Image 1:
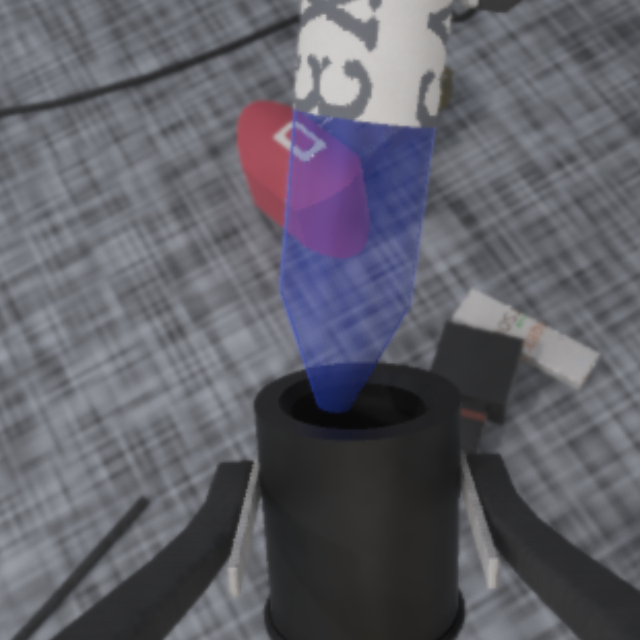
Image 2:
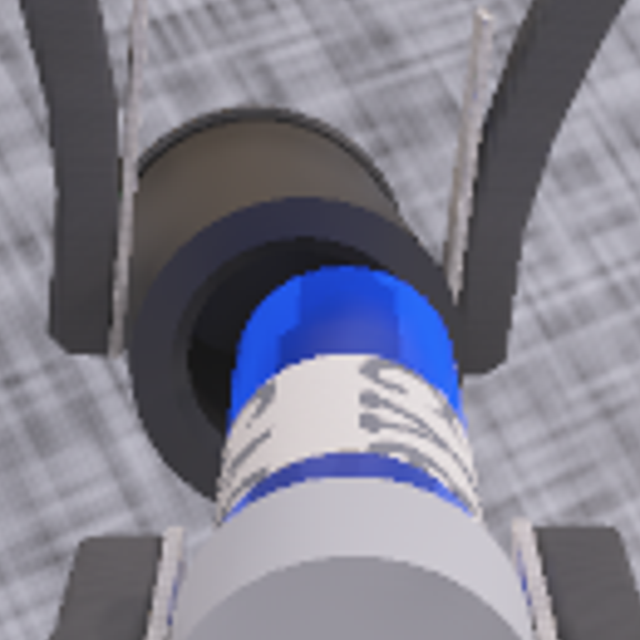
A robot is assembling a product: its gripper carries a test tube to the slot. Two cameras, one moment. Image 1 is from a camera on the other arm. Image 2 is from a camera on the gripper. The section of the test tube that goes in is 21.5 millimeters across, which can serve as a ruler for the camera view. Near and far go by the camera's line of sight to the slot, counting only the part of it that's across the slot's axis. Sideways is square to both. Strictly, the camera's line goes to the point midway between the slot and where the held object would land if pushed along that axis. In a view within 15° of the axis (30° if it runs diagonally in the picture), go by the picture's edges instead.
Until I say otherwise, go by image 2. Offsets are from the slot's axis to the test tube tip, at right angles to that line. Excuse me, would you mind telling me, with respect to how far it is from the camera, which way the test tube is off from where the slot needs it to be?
Too near the camera
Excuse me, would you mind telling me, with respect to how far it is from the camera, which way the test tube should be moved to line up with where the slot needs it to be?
Farther from the camera
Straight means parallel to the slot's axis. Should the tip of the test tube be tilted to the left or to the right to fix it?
The tip should be tilted to the left.
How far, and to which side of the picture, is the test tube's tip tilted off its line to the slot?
8° to the right
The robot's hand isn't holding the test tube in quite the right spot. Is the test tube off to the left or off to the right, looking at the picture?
It's off to the right.
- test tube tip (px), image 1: (333, 406)
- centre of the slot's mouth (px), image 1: (357, 397)
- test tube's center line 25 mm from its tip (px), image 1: (349, 261)
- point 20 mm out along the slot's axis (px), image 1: (354, 286)
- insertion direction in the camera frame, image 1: [0.02, 0.91, 0.40]
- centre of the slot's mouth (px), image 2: (299, 363)
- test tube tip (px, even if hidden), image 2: (344, 314)
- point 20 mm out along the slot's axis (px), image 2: (325, 422)
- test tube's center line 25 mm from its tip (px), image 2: (345, 390)
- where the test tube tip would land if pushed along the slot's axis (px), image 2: (342, 312)
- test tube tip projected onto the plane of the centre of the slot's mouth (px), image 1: (333, 410)
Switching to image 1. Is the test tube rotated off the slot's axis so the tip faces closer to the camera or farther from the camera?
closer
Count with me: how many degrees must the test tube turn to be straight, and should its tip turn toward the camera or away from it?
2 degrees, away from the camera.
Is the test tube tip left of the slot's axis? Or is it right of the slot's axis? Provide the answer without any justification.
left
